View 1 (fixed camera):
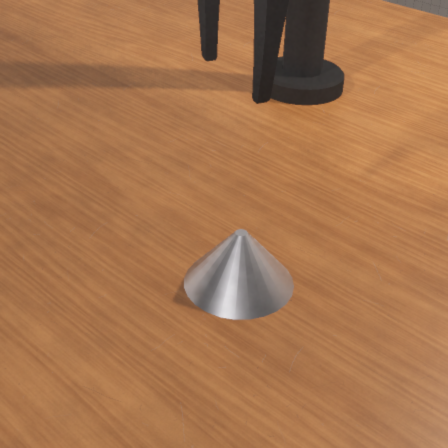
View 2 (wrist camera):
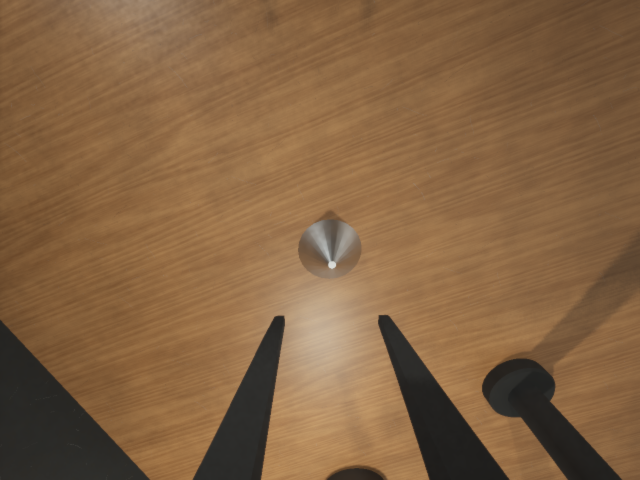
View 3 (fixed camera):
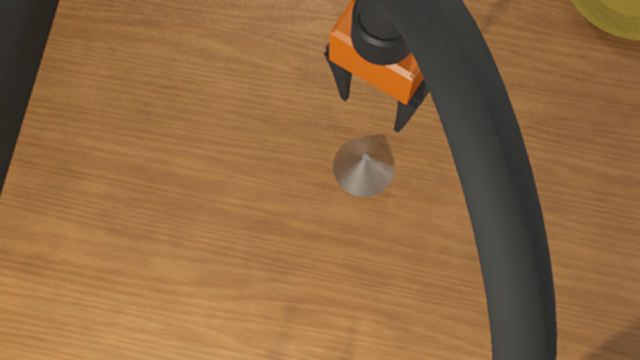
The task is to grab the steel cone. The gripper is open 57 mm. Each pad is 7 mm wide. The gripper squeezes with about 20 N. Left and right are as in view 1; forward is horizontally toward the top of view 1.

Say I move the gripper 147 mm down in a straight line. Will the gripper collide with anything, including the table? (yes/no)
yes
